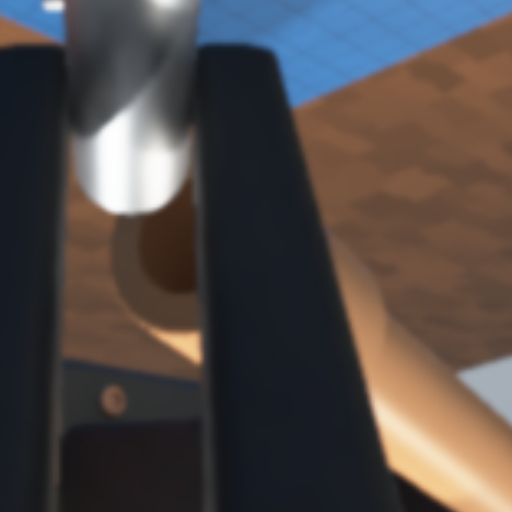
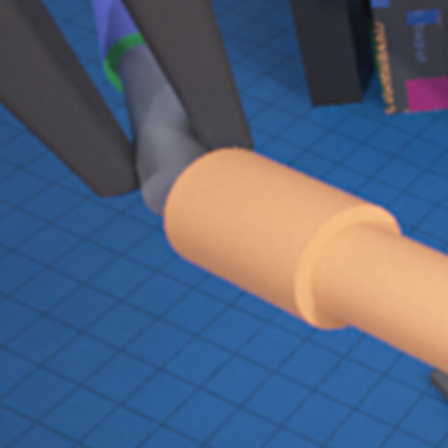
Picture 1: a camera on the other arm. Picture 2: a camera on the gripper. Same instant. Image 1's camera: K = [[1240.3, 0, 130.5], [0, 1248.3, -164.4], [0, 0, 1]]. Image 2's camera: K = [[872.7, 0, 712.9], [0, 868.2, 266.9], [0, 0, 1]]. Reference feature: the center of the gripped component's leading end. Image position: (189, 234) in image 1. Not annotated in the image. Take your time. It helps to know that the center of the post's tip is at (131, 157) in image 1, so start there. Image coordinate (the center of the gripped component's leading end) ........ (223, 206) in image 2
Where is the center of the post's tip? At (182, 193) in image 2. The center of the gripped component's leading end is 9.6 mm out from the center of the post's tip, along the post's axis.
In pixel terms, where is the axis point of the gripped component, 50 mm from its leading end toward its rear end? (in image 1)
(397, 399)
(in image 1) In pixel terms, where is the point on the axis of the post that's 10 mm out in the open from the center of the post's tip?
(131, 209)
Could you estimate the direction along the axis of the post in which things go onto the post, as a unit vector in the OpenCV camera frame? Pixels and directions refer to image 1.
[0.00, -0.66, -0.75]
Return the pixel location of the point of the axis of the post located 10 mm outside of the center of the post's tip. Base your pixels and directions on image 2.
(192, 234)
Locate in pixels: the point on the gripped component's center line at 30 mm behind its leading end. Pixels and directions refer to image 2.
(382, 282)
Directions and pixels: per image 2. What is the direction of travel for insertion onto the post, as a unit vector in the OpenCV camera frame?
[-0.50, -0.64, 0.59]
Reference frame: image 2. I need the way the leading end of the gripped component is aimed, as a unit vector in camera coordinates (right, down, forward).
[-0.87, -0.35, 0.35]
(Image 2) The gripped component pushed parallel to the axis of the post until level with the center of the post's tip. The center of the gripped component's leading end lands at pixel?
(212, 168)
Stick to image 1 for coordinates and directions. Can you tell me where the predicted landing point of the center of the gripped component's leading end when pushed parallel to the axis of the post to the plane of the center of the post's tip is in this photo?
(193, 185)
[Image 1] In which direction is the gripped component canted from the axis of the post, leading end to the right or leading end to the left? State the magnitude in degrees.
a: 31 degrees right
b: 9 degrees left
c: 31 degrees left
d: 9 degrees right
c
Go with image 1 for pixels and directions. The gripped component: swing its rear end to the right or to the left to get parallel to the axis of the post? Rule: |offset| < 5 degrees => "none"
left
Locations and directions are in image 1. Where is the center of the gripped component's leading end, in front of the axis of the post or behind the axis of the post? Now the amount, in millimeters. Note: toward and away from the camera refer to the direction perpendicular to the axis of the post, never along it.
in front, 2.3 mm
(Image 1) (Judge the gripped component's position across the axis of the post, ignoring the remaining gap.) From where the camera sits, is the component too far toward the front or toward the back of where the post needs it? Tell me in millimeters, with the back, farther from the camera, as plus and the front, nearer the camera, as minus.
-2.3 mm
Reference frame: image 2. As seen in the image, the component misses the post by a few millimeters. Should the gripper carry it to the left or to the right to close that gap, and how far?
To the left, 4.5 mm
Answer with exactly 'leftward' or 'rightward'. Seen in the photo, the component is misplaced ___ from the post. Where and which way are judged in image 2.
rightward
